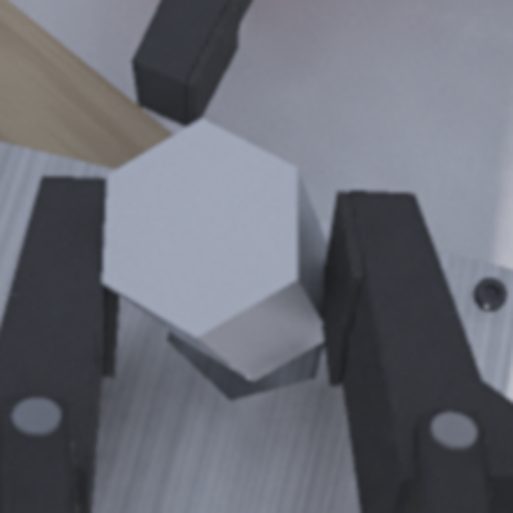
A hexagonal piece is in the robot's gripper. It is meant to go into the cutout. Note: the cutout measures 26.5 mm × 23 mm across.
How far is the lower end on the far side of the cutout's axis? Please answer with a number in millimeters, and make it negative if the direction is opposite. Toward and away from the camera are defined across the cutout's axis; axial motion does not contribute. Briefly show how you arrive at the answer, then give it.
Lower end at (255, 294), cutout at (251, 318)
Gap along the axis ≈ 5.1 mm
Pushed straight in, it lands at (252, 305)
Its miss has a component of 12.1 px further from the camera
Scale that way ≈ 6.29 px/mm
Offset = 12.1 / 6.29 = 1.9 mm
=> +1.9
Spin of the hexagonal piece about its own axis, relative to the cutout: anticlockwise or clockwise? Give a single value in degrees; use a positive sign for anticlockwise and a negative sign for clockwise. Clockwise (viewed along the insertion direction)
+12
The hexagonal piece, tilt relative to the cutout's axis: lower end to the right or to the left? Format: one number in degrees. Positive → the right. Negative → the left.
+11
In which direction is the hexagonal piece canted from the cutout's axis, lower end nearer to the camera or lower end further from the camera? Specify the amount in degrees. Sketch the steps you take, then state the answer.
Lower end at (255, 294)
30 mm back along its center line: (216, 246)
If it were straight, that would be at (274, 212)
The difference has a component of 42.8 px nearer to the camera
At about 7.59 px/mm, that's 42.8 / 7.59 = 5.6 mm
Its top leans asin(5.6 / 30) = 11° that way, so its lower end points further from the camera
=> Further, 11°
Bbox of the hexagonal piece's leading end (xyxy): [180, 215, 330, 375]
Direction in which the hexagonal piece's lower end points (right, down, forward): [0.24, 0.23, 0.94]
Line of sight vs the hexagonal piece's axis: 14°
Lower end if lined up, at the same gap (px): (254, 307)
